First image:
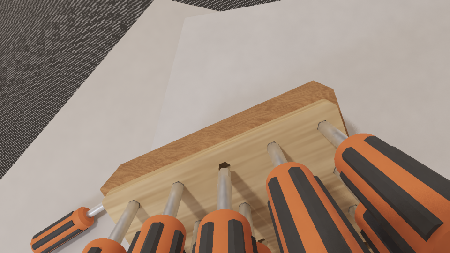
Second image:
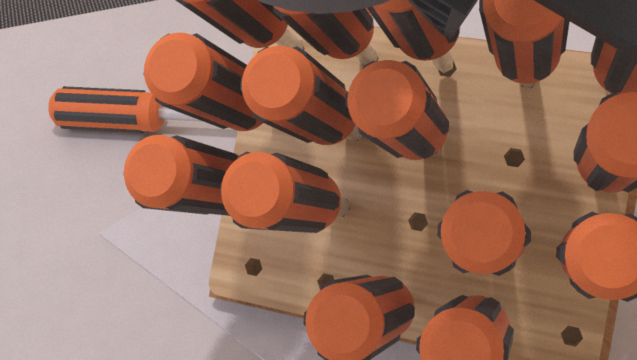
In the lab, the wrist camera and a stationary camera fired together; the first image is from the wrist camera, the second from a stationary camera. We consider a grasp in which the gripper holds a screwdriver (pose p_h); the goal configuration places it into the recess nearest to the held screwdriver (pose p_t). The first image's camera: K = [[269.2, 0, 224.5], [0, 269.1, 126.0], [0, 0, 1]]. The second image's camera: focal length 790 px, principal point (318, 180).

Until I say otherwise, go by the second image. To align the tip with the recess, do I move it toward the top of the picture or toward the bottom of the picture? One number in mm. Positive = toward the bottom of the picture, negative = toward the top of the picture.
0.1

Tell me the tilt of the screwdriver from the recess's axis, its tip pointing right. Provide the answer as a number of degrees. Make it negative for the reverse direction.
0

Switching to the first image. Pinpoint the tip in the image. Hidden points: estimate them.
(224, 172)

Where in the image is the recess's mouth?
(224, 167)

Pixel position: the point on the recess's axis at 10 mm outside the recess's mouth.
(224, 175)

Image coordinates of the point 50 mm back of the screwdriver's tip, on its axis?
(224, 229)

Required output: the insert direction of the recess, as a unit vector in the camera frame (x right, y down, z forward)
[0.00, -0.30, 0.95]

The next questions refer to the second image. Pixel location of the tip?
(444, 63)

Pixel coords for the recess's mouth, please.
(446, 67)

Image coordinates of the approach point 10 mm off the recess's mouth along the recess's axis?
(443, 61)

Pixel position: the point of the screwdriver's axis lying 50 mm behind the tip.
(427, 29)

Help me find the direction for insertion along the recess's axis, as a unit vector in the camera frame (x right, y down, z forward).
[0.27, 0.08, 0.96]

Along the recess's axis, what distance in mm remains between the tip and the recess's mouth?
6.3 mm

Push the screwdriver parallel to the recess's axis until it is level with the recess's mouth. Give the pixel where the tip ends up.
(446, 67)

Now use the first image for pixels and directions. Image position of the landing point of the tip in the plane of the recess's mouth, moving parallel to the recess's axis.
(224, 167)
